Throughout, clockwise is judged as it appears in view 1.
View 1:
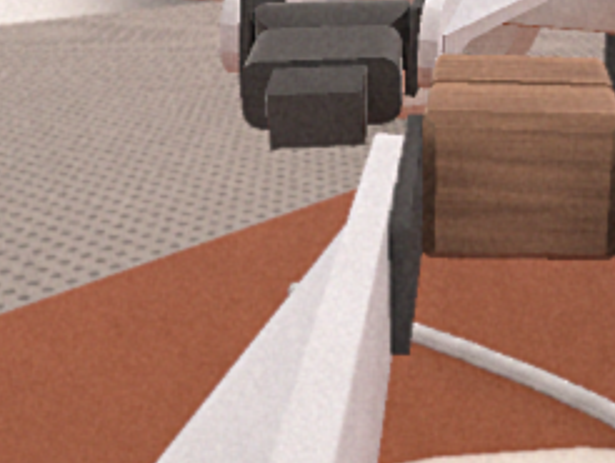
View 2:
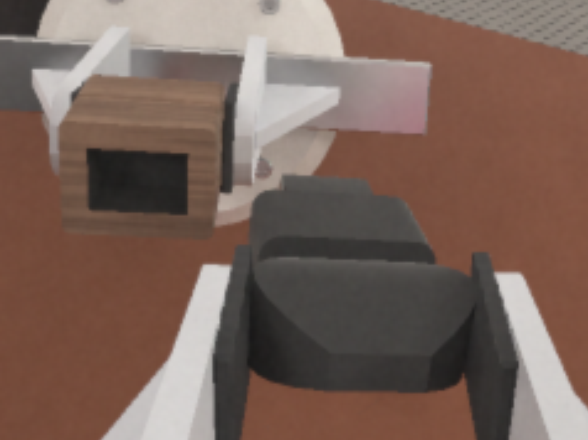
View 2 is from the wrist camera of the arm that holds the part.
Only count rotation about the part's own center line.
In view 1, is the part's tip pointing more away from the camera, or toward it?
toward

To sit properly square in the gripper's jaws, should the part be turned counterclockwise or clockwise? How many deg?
clockwise, 4 degrees
